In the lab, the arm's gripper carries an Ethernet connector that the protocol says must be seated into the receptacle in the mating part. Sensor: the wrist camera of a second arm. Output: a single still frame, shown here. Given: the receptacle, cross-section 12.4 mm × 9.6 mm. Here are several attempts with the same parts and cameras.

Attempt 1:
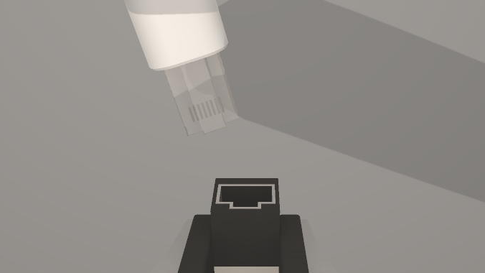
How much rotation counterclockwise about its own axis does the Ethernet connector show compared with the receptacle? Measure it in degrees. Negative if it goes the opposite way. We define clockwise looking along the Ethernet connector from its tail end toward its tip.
13.5
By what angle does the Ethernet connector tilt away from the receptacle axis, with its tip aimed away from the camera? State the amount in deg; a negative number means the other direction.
-3.0
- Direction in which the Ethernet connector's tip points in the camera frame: [0.26, 0.83, 0.49]

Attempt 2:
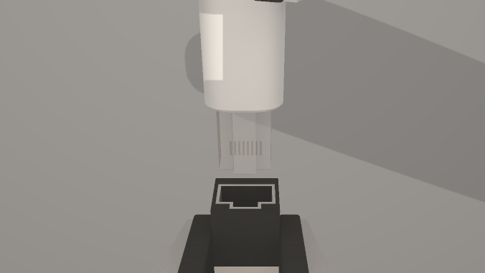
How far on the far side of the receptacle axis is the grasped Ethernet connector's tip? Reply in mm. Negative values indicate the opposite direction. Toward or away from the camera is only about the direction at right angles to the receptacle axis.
0.1
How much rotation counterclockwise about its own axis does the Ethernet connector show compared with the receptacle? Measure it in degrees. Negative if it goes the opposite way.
0.0
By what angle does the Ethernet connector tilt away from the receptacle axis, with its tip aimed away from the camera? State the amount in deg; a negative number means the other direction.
0.0
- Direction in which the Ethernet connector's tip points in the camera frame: [0.00, 0.84, 0.54]

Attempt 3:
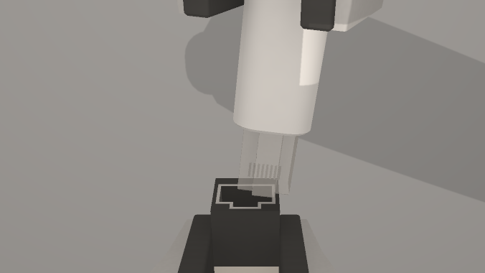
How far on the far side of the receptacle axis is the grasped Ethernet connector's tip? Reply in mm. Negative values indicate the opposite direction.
-3.2
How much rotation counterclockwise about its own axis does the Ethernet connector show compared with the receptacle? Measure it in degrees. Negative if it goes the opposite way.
-0.9
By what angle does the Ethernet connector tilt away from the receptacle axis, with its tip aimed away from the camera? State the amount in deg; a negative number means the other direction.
-4.1
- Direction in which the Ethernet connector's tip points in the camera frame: [-0.12, 0.87, 0.47]

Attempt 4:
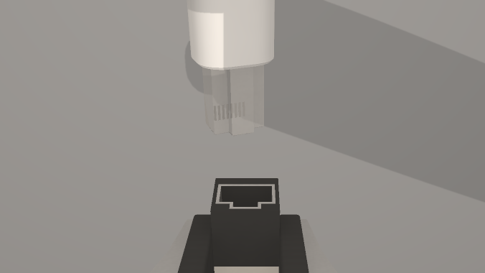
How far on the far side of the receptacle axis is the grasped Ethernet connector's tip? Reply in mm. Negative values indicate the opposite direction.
3.4
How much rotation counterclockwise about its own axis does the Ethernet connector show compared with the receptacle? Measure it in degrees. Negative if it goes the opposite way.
22.3
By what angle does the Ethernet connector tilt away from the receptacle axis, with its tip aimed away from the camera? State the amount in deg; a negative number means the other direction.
0.0
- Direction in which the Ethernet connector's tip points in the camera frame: [0.00, 0.84, 0.54]

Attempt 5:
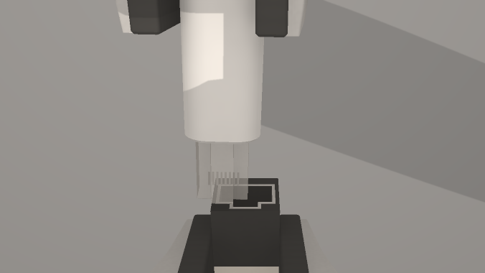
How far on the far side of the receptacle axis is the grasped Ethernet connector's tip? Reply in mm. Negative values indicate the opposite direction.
-0.4
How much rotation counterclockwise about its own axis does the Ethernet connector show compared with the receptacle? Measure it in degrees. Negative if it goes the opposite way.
1.4
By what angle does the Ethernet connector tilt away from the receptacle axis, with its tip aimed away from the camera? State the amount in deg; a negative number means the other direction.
-3.9
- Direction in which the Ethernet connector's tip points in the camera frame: [-0.04, 0.88, 0.48]

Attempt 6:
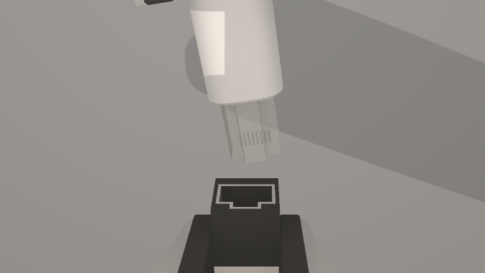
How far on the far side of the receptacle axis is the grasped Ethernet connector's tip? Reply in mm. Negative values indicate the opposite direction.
5.1
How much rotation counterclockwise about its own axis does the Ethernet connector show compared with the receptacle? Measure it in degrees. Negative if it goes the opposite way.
0.0
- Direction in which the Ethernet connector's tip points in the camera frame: [0.14, 0.83, 0.53]

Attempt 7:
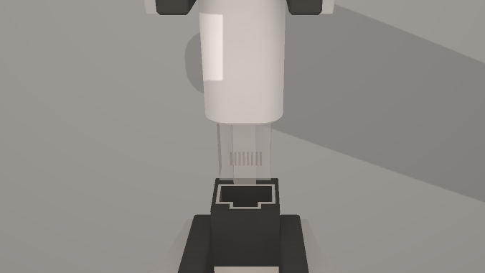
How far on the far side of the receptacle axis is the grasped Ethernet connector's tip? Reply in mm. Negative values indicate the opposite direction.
0.0
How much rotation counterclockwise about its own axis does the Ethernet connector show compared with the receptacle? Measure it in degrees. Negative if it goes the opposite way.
0.0
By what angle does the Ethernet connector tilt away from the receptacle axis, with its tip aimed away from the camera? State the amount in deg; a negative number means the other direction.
0.0
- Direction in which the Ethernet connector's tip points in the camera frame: [0.00, 0.84, 0.54]

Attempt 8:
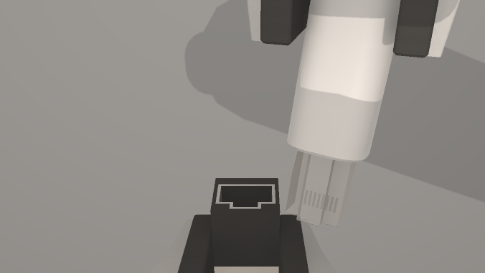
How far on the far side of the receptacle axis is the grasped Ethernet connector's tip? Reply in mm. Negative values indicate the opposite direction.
-10.4
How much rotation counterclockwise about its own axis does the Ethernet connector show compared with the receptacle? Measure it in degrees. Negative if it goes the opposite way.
-22.3
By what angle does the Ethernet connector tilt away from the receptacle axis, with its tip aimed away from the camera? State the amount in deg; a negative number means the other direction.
-10.1
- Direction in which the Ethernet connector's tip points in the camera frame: [-0.14, 0.91, 0.38]
